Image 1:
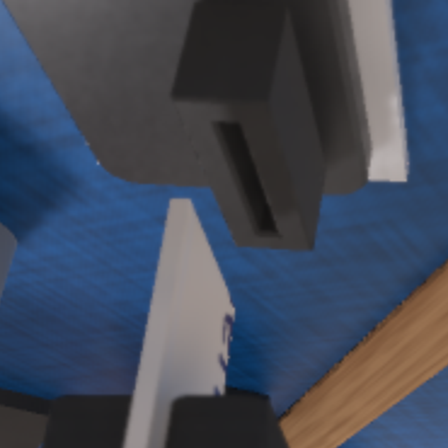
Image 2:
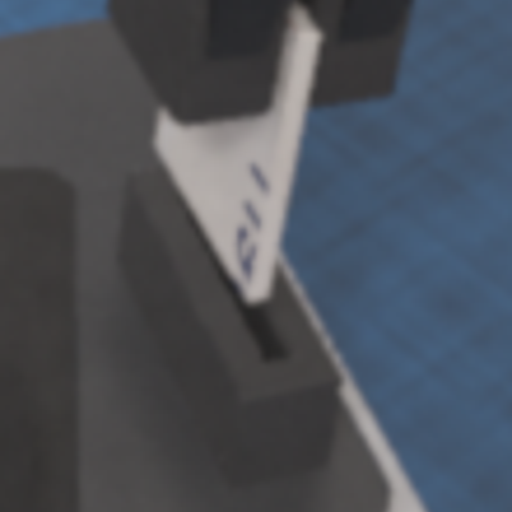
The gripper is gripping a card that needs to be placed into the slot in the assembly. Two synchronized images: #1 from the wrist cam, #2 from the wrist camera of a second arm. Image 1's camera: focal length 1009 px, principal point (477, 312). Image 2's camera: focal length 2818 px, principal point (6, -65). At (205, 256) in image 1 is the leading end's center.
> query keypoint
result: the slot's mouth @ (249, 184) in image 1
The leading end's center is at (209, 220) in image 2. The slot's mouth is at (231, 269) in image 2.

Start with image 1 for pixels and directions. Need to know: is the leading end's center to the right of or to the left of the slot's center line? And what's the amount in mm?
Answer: 3 mm left
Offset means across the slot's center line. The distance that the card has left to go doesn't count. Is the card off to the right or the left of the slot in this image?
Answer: The left
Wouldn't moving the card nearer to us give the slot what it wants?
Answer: Yes
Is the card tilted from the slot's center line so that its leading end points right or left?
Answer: Left
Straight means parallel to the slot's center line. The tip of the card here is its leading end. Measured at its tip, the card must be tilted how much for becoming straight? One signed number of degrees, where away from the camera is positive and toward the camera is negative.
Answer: -5°
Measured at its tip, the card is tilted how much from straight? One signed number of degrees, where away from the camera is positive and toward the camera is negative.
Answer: +5°
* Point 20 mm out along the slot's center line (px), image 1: (220, 331)
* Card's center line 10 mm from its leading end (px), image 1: (194, 329)
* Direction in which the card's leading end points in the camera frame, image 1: [0.00, -0.87, 0.50]
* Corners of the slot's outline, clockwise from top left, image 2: (176, 190), (199, 185), (290, 353), (266, 359)
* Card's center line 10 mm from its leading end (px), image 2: (223, 141)
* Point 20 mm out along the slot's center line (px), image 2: (252, 127)
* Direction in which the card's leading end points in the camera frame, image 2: [-0.09, 0.82, 0.57]
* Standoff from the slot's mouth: 10 mm
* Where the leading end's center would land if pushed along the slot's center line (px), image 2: (200, 287)
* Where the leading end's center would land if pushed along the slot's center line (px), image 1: (220, 189)
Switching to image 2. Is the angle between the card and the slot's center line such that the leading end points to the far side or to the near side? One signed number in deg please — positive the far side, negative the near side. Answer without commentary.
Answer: -5
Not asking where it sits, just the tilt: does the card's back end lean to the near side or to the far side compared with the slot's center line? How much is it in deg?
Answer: 5 degrees to the far side
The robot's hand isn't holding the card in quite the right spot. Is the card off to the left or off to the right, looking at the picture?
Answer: It's off to the left.
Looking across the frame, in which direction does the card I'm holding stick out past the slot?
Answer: To the left.
